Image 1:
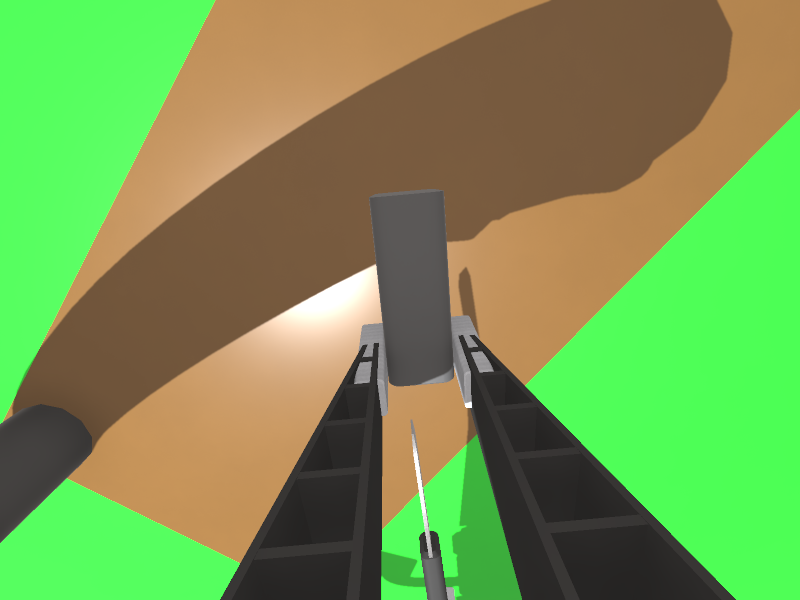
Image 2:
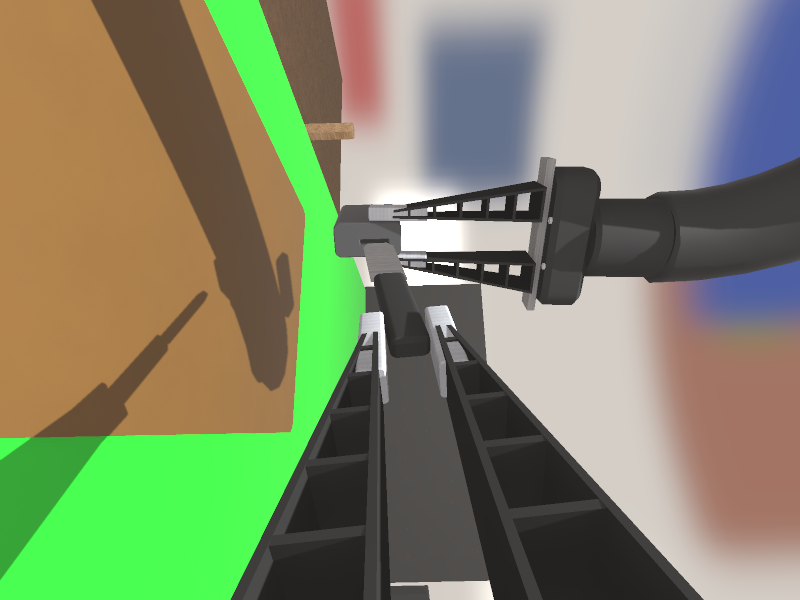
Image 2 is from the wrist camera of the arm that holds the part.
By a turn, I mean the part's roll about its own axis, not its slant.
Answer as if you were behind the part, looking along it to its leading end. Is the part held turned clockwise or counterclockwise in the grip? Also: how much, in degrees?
clockwise, 4.9°
